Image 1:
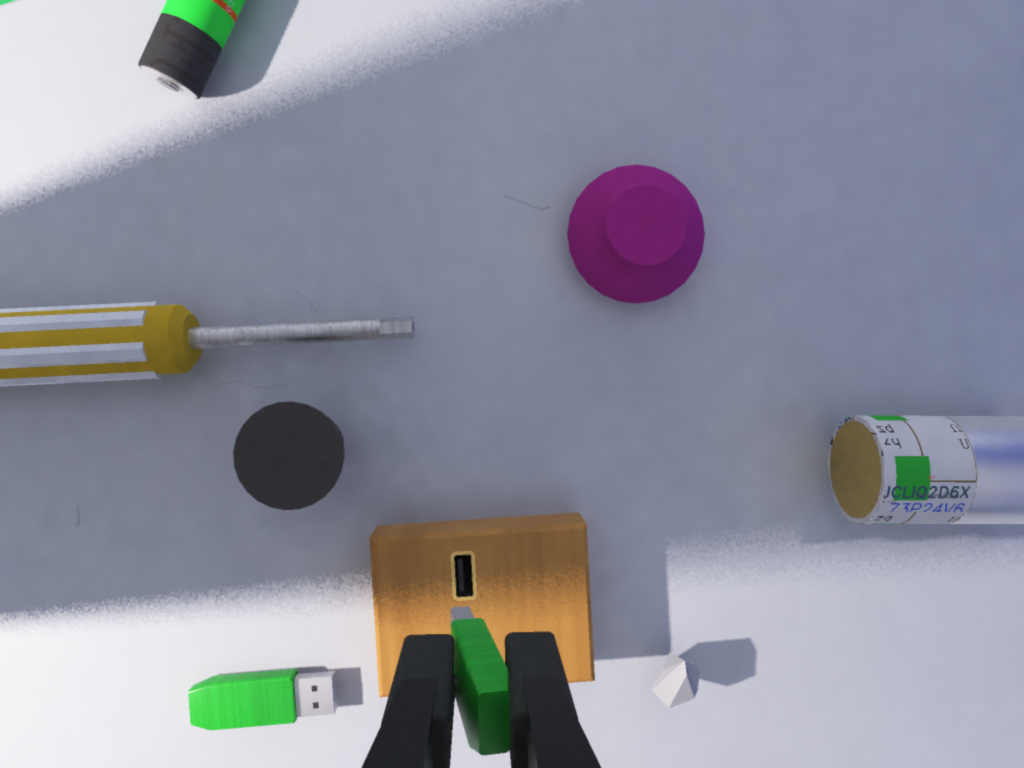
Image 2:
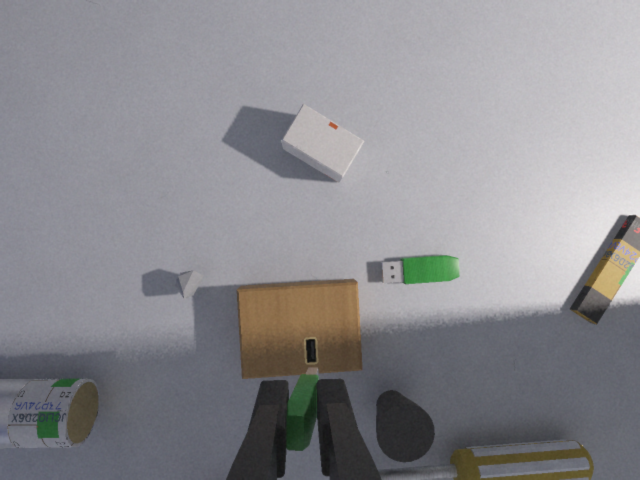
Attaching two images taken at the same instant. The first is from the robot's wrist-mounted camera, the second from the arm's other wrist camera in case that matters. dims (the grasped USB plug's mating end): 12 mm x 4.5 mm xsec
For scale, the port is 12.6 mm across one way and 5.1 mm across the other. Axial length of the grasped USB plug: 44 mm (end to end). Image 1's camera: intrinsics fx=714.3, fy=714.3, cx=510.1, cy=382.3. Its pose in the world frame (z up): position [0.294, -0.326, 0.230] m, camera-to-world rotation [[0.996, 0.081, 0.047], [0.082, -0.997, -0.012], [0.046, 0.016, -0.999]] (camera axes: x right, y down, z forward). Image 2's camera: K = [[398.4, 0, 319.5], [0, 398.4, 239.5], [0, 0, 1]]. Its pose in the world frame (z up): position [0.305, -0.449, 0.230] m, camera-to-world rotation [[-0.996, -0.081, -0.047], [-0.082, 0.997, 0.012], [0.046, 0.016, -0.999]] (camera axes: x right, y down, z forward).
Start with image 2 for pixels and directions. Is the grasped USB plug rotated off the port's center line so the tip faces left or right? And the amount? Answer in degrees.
right, 9 degrees
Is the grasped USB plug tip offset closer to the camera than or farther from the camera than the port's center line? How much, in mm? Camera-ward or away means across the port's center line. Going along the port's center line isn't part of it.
0 mm
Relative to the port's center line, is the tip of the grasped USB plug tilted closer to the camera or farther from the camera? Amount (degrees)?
farther, 1 degree
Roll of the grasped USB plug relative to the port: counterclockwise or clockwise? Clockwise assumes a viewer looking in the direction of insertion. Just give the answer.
clockwise
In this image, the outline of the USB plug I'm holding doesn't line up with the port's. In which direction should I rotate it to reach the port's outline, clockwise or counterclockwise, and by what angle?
Counterclockwise, 3°.
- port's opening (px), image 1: [463, 575]
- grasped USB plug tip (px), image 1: [460, 631]
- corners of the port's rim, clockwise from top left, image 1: [453, 555], [471, 554], [473, 596], [456, 597]
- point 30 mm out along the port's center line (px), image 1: [461, 609]
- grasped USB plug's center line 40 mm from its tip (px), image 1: [490, 712]
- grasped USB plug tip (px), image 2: [313, 381]
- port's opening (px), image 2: [311, 350]
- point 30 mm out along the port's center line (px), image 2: [312, 370]
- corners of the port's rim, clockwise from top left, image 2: [305, 339], [315, 338], [316, 362], [306, 362]
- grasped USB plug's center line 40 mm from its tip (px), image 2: [297, 426]
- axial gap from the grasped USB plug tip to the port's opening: 45 mm
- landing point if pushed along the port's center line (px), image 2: [310, 350]
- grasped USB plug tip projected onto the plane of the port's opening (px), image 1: [463, 576]
